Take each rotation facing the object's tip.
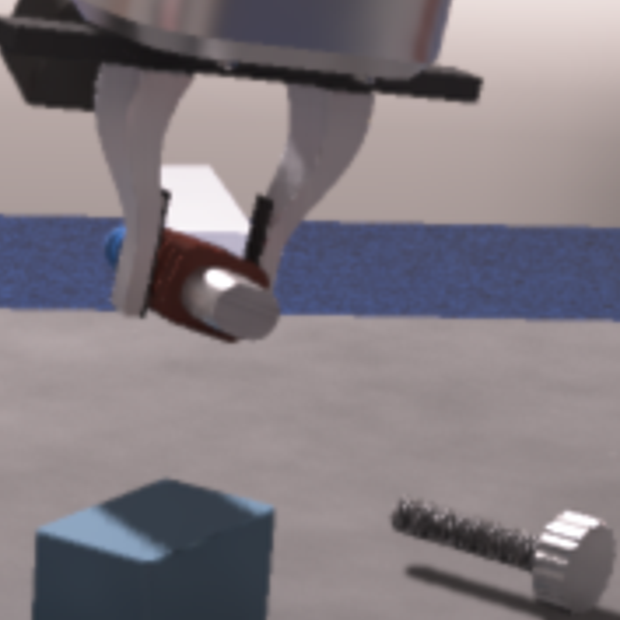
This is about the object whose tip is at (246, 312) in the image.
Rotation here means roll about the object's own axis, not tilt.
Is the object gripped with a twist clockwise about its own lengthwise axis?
Yes
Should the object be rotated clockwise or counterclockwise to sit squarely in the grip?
Counterclockwise
